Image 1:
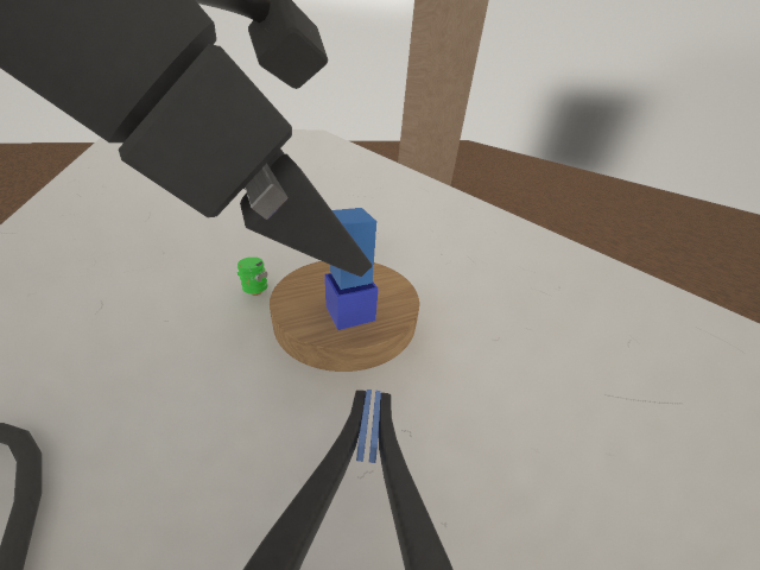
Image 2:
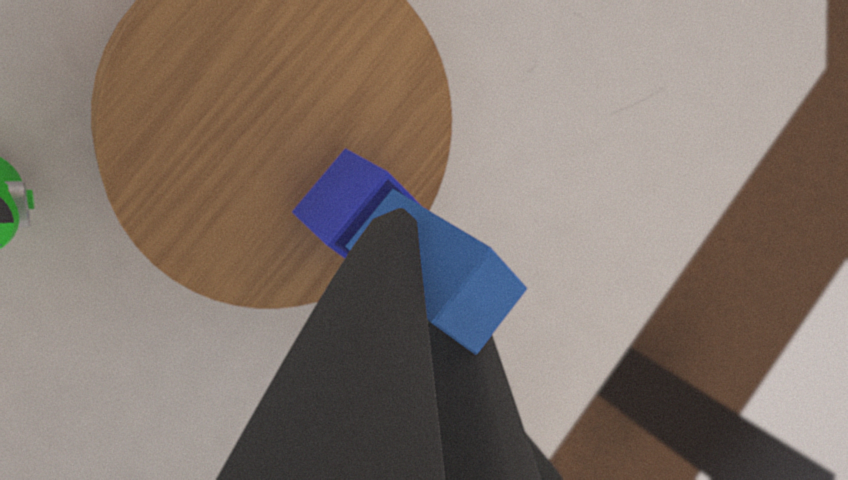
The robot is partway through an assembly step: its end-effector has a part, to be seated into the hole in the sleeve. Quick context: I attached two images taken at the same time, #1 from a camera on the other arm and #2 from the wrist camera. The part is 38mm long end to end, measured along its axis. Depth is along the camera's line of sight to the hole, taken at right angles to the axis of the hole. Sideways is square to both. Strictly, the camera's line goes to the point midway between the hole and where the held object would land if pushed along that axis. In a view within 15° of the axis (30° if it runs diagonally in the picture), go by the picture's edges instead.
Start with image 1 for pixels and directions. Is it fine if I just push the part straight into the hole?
Yes. It's lined up and straight, so slide it straight in.
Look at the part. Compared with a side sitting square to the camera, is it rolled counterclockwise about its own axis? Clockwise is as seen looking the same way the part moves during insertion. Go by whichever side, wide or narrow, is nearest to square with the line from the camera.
yes
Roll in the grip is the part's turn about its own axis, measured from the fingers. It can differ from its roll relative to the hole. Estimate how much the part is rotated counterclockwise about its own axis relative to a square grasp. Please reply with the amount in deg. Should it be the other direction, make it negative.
0
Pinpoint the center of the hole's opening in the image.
(350, 281)
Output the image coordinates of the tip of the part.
(350, 278)
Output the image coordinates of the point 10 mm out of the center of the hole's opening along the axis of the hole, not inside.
(351, 266)
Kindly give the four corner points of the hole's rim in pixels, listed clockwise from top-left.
(327, 274), (360, 268), (375, 287), (339, 295)
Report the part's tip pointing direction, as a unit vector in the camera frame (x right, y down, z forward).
[-0.07, 0.82, 0.56]
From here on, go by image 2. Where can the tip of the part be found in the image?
(389, 235)
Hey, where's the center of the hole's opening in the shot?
(386, 232)
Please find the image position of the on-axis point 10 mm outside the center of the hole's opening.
(406, 247)
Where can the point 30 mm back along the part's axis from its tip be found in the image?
(459, 286)
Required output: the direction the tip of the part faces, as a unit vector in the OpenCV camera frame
[-0.57, -0.38, 0.73]
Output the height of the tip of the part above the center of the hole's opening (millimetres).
2.0 mm
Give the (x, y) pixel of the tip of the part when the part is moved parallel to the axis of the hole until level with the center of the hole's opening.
(386, 232)
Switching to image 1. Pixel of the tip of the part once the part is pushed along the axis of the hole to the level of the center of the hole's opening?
(350, 281)
